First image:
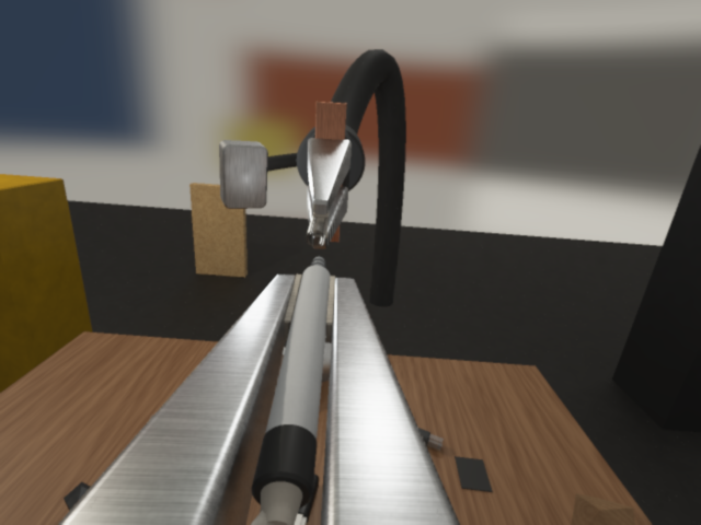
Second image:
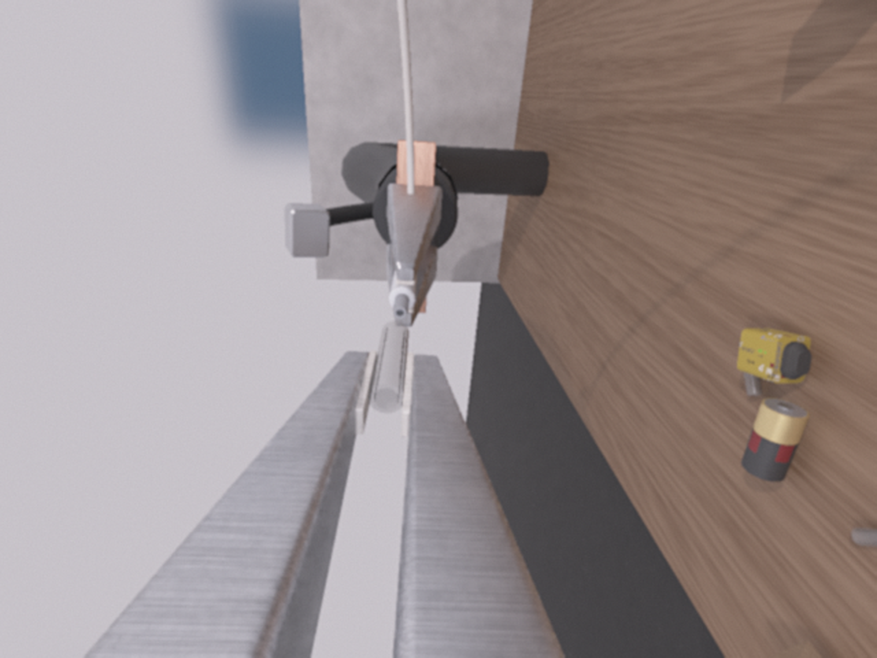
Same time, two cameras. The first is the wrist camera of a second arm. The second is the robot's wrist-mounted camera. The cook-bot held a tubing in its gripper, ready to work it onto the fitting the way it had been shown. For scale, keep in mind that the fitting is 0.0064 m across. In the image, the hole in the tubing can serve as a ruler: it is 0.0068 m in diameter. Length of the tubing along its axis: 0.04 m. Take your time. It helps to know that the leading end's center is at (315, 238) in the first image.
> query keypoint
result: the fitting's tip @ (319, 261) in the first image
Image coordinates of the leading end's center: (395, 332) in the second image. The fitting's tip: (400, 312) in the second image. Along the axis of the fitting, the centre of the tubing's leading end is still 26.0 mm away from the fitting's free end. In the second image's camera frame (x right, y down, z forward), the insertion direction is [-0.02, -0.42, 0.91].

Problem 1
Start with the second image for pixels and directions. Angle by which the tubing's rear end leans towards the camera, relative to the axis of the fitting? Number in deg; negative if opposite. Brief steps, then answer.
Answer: If it were straight, the tubing would be seen about 26° from end-on
It's seen about 26° from end-on
Its rear end leans 26 - 26 = 0°
Final answer: 0
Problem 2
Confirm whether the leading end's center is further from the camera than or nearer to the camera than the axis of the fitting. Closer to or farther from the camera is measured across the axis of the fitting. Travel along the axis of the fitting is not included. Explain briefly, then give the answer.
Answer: The second image: leading end at (395, 332), fitting at (400, 312)
The first image: leading end at (315, 238), fitting at (319, 261)
Let g be the gap along the axis, d the offset away from the second image's camera, and s the offset to the right in the second image
s ≈ -0.7 mm
In the second image it looks 7.0 mm out along the axis: 0.39 g + 0.92 d = 7.0
In the first image it looks -3.5 mm across the axis (right is positive): 0.98 d + 0.22 s = -3.5
Solving: g = 26.0 mm, d = -3.4 mm
Final answer: Nearer
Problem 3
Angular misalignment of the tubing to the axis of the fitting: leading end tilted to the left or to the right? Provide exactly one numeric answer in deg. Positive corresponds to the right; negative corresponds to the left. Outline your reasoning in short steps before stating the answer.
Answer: Leading end at (395, 332)
30 mm back along its center line: (389, 378)
If it were straight, that would be at (388, 376)
The difference has a component of 0.8 px to the right
At about 3.47 px/mm, that's 0.8 / 3.47 = 0.2 mm
Its rear end leans asin(0.2 / 30) = 0° that way
Final answer: 0
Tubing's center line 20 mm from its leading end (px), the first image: (318, 225)
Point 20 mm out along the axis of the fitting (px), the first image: (321, 244)
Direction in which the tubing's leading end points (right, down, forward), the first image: [-0.01, 0.42, -0.91]
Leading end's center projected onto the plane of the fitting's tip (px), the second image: (399, 304)
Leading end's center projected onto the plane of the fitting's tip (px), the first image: (310, 260)
